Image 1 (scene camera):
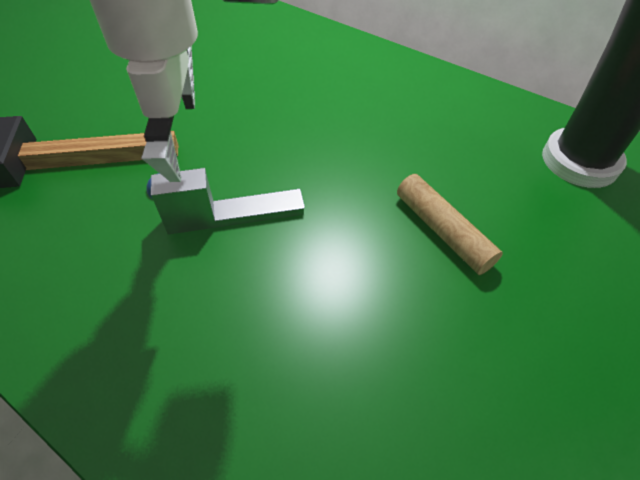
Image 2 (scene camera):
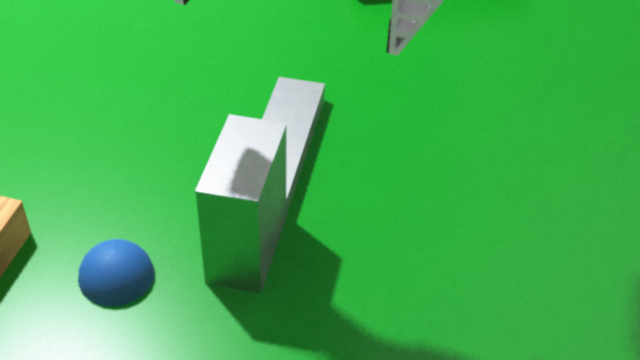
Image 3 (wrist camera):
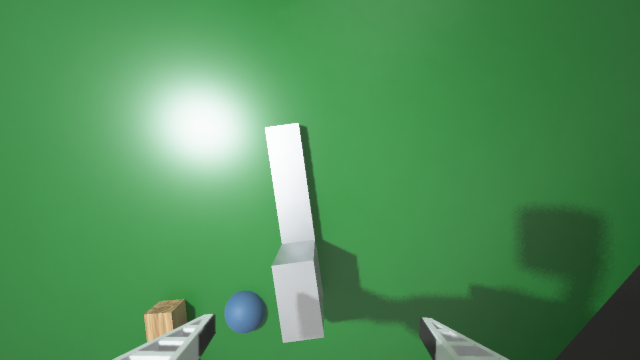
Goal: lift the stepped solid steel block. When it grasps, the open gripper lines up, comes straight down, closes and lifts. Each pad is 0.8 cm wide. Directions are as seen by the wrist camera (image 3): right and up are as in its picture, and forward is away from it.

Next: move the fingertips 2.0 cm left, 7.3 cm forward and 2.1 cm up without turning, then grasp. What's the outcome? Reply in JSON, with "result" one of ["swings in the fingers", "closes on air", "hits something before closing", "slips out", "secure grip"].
{"result": "closes on air"}

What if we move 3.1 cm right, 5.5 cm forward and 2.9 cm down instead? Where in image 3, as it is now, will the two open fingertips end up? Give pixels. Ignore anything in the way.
[297, 323] and [436, 326]

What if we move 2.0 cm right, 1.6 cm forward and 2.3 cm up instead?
[269, 259] and [449, 262]

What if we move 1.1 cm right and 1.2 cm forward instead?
[248, 310] and [433, 313]

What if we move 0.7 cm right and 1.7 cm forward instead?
[243, 305] and [420, 308]

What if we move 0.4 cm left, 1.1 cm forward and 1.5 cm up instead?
[215, 280] and [401, 283]

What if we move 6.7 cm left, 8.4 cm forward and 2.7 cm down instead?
[166, 301] and [285, 303]
